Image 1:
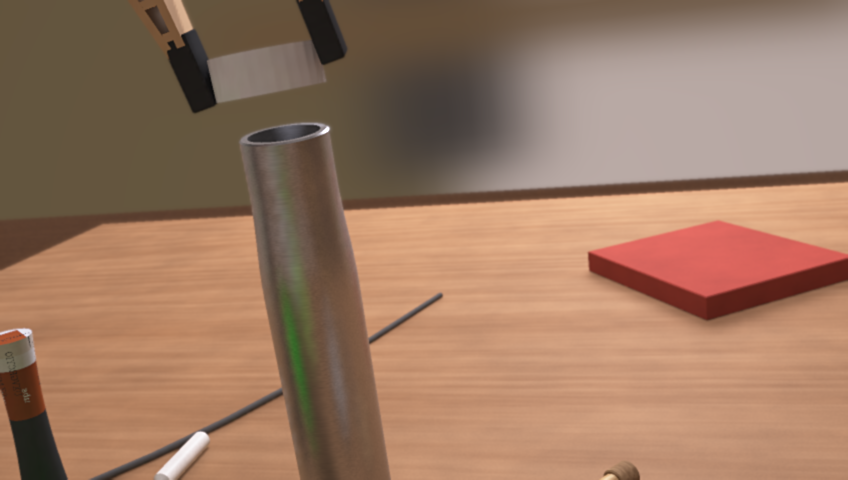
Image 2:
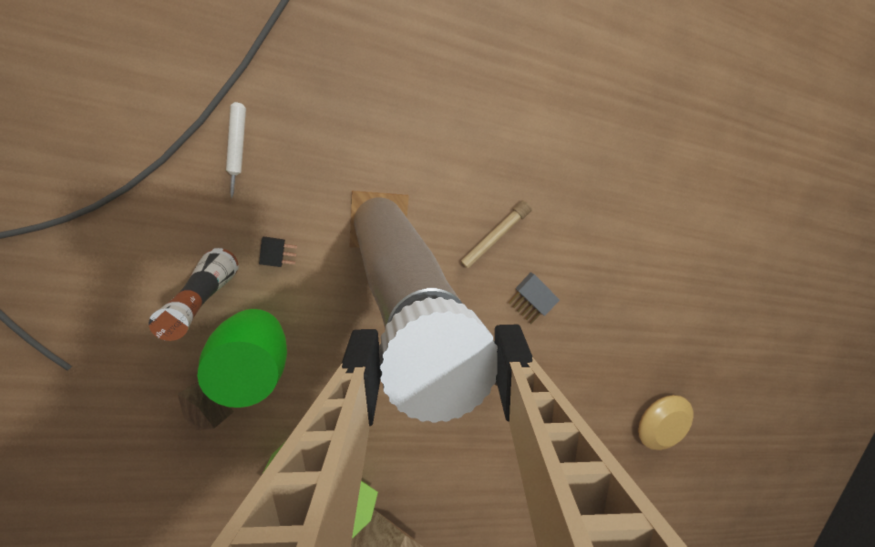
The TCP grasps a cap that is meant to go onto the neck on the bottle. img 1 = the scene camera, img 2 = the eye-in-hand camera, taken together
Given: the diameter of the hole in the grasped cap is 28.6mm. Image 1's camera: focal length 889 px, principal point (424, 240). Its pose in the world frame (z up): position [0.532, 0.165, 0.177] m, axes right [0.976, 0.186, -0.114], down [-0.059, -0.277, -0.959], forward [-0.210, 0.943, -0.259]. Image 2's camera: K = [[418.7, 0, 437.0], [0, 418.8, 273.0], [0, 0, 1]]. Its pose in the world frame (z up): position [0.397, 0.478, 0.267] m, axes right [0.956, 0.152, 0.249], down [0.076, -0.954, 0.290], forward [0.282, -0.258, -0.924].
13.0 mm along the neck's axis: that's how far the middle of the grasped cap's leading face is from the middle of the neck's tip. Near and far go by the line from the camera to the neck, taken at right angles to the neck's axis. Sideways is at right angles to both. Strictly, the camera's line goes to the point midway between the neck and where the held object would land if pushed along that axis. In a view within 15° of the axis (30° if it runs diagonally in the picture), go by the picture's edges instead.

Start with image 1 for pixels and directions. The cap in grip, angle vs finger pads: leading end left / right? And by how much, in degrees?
left, 9°
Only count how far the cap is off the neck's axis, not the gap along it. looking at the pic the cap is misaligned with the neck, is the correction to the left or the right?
to the right
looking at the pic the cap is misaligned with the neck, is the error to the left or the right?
to the left
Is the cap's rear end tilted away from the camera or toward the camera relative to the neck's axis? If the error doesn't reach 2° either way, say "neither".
away
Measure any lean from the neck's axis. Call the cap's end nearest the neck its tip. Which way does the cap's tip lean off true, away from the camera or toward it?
Toward
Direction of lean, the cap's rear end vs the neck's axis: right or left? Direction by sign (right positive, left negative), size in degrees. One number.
-2
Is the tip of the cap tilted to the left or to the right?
The tip is tilted to the right.
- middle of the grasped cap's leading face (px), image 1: (272, 92)
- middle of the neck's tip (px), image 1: (283, 133)
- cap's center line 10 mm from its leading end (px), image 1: (264, 59)
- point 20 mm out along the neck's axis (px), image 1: (272, 68)
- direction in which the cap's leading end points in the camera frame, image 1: [0.19, 0.96, 0.20]
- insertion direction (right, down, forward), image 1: [0.12, 0.94, 0.33]
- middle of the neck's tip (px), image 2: (428, 327)
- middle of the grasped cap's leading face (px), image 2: (433, 349)
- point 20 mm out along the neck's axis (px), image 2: (443, 360)
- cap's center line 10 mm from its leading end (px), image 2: (439, 364)
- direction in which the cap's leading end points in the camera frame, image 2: [-0.18, -0.24, 0.95]
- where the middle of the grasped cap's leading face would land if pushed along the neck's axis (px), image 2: (424, 329)
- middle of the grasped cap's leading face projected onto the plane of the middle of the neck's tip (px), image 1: (279, 134)
